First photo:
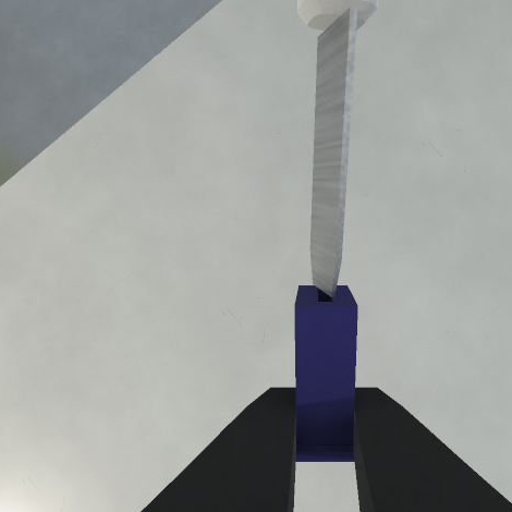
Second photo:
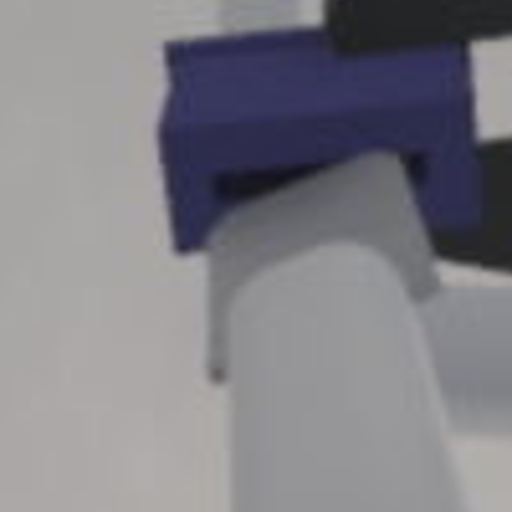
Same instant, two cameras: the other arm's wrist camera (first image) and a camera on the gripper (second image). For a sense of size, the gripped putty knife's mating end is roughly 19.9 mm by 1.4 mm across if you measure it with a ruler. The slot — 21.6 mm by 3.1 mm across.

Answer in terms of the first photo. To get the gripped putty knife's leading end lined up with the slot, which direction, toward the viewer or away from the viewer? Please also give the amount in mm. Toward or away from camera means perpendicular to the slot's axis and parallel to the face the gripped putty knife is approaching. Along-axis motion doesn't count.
1.8 mm toward
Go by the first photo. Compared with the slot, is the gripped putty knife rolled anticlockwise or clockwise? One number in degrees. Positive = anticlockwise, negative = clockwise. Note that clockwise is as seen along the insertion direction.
16
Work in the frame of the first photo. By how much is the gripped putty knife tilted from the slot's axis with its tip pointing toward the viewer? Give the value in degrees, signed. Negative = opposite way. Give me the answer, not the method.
-3
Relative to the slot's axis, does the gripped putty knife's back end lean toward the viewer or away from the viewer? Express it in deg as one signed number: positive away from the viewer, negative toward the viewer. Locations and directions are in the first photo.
-3
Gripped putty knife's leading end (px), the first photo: [322, 290]
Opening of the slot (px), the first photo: [324, 294]
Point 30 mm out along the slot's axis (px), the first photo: [325, 150]
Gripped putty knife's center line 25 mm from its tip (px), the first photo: [328, 173]
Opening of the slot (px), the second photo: [320, 177]
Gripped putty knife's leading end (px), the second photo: [302, 185]
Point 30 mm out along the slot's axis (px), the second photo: [317, 270]
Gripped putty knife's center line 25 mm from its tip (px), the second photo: [312, 248]
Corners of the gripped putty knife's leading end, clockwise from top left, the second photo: [230, 211], [371, 151], [374, 158], [233, 217]
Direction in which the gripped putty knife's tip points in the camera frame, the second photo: [-0.05, -0.42, 0.90]
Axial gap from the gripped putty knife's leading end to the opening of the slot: 0.7 mm
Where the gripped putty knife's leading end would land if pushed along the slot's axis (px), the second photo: [302, 183]
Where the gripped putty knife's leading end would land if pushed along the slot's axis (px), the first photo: [322, 293]
